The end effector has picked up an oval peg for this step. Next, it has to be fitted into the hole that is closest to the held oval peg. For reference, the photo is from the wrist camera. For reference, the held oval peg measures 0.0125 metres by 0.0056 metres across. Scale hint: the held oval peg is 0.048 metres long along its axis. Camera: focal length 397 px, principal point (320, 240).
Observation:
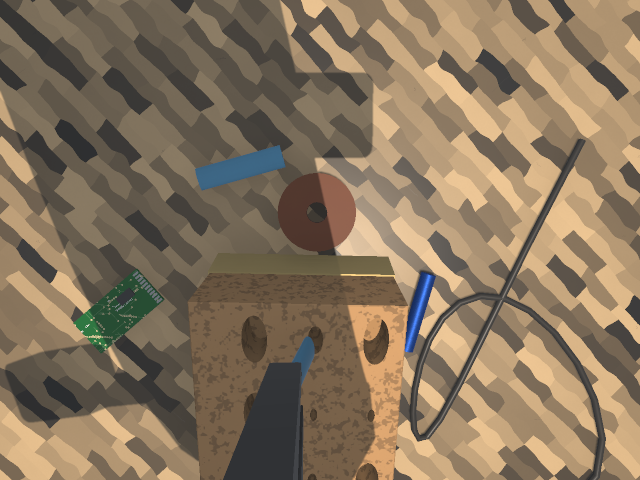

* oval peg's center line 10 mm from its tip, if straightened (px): (307, 362)
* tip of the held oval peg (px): (308, 349)
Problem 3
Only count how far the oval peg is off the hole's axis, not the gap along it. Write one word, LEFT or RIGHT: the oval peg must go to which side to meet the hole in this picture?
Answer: RIGHT
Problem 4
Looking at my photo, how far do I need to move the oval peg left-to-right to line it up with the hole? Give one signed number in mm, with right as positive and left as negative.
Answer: +2.9 mm
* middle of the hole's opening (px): (315, 340)
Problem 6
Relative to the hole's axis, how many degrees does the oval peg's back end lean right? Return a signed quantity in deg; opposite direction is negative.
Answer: -12.7
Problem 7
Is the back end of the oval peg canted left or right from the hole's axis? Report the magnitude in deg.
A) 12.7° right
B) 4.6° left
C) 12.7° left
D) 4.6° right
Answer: C
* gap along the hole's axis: 5.9 mm
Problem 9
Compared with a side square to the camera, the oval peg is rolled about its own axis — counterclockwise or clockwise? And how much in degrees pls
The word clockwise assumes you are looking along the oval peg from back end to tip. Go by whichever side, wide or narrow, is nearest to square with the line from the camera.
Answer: counterclockwise, 24.2°
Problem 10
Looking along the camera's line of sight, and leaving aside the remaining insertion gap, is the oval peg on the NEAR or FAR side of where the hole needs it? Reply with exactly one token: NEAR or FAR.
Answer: FAR
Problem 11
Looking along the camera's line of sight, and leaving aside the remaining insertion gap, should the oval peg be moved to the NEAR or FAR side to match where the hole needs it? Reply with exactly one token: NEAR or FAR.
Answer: NEAR
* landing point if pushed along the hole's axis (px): (308, 342)
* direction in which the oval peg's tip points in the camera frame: [0.22, -0.25, 0.94]
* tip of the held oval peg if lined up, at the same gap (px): (315, 347)
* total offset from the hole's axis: 3.1 mm
